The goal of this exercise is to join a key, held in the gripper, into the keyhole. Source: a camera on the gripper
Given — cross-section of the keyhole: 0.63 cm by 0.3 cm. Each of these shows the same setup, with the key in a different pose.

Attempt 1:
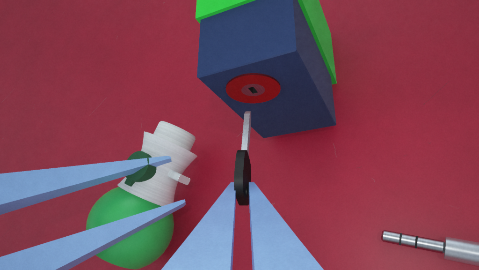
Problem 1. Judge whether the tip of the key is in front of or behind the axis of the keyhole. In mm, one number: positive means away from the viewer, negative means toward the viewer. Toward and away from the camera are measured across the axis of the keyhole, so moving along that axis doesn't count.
2

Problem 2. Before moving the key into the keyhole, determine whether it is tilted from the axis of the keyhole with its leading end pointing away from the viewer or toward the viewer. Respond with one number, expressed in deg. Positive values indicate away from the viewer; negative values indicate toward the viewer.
10

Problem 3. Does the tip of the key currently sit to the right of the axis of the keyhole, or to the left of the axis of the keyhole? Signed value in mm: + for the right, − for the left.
-3

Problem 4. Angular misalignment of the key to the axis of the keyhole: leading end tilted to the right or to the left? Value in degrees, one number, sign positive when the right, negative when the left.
4
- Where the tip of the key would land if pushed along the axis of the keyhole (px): (248, 91)

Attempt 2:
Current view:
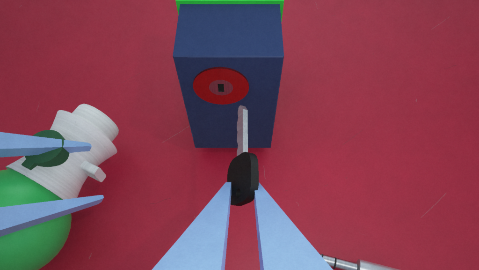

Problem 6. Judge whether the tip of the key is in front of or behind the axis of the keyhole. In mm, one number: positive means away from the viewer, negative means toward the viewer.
0

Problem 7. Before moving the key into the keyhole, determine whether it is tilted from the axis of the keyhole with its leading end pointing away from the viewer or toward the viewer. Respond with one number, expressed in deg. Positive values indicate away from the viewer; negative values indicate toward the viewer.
-7

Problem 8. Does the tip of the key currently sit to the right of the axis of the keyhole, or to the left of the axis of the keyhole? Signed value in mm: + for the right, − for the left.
11

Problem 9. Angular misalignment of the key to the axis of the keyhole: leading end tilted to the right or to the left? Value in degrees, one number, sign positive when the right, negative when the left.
0
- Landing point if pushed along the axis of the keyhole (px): (242, 88)

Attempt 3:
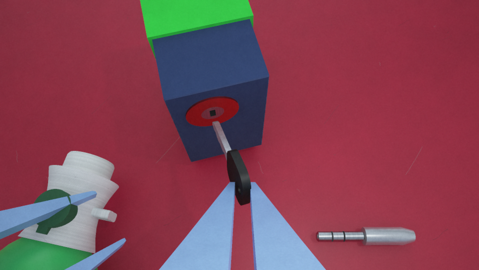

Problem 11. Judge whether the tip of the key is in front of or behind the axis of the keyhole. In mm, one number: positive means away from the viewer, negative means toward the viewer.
2

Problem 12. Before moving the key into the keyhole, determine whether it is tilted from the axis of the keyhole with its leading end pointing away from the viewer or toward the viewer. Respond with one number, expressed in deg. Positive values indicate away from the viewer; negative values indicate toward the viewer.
17

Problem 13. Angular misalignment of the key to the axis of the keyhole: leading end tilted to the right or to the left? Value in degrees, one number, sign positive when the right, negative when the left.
-6
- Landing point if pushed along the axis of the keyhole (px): (212, 114)
